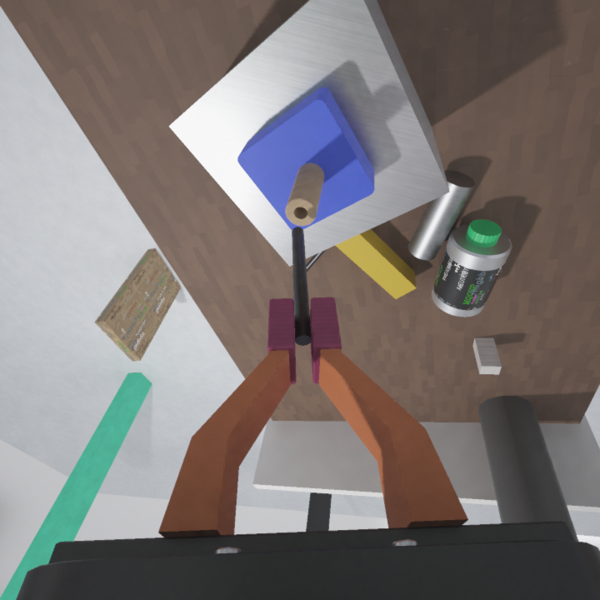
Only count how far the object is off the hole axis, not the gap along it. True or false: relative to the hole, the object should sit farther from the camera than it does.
False
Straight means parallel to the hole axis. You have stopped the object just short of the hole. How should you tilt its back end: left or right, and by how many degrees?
Left, 10°
